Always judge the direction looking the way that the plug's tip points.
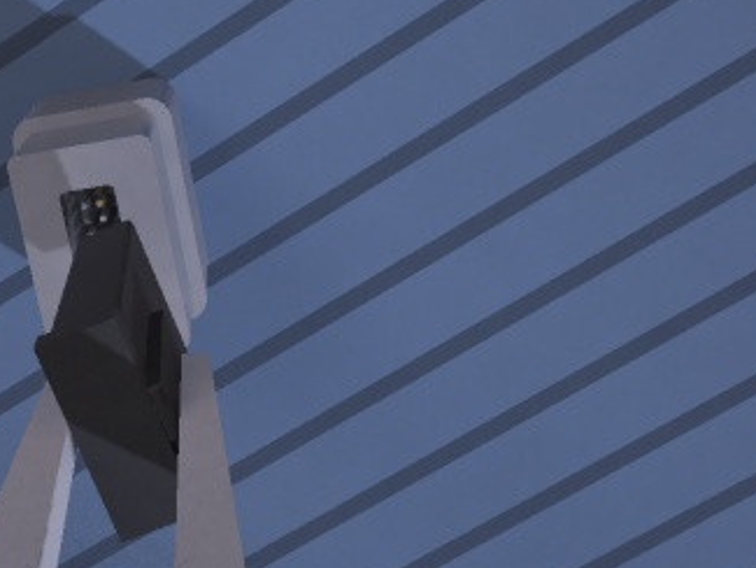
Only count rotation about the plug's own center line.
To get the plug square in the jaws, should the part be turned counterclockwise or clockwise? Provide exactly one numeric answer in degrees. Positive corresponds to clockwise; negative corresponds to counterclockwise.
20
